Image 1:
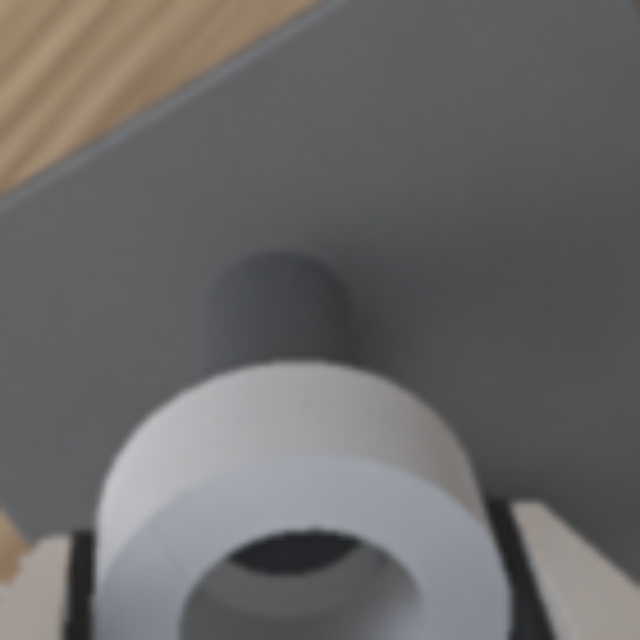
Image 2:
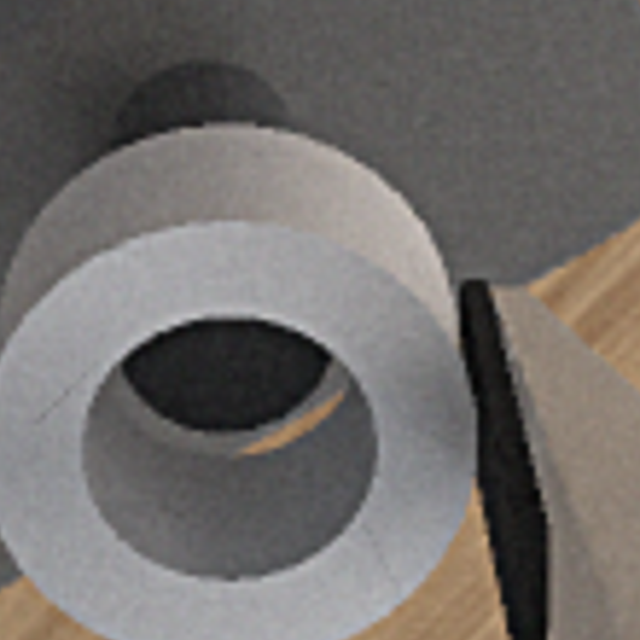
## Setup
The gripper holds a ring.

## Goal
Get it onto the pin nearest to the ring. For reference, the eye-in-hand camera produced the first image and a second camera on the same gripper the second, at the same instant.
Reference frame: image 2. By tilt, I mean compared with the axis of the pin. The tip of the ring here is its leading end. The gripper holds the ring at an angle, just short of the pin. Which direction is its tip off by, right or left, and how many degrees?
Right, 2.4 degrees
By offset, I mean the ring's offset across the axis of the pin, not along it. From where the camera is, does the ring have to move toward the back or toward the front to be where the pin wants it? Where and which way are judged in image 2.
back
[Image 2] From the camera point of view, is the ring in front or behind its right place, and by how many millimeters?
In front, 1 mm
